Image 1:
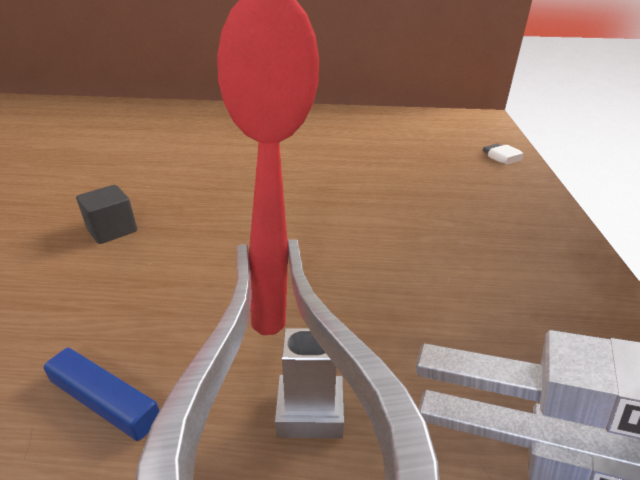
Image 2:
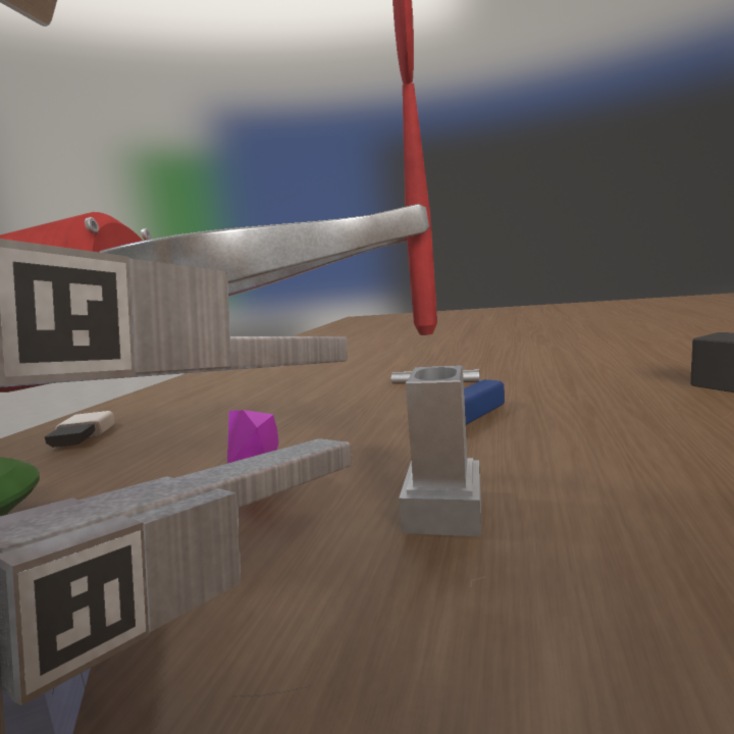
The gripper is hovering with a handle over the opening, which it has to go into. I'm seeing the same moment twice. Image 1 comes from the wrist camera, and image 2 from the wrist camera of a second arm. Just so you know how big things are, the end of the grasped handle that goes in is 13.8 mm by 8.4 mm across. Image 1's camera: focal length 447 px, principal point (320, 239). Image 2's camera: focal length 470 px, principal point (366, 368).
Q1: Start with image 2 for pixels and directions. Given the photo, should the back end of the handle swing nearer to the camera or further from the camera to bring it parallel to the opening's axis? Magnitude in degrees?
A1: 3° further

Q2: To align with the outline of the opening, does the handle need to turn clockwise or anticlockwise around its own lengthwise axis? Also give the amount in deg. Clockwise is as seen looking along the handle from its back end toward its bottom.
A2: 9° clockwise

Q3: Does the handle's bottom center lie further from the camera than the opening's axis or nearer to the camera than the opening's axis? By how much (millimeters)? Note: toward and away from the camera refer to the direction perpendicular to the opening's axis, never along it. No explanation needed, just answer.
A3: 17 mm further

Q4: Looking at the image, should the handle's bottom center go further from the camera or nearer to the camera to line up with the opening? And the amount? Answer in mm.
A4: 17 mm nearer
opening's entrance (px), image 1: (309, 342)
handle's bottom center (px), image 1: (268, 330)
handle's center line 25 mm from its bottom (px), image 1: (268, 283)
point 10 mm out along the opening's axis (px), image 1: (309, 326)
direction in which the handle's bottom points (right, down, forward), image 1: [-0.07, 0.82, 0.57]
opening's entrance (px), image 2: (435, 373)
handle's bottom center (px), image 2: (426, 333)
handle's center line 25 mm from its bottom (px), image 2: (421, 263)
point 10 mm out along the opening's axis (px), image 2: (433, 344)
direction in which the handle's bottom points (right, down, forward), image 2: [0.10, 0.96, 0.25]
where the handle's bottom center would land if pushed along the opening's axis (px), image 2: (428, 363)
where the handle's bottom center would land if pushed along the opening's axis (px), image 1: (270, 349)
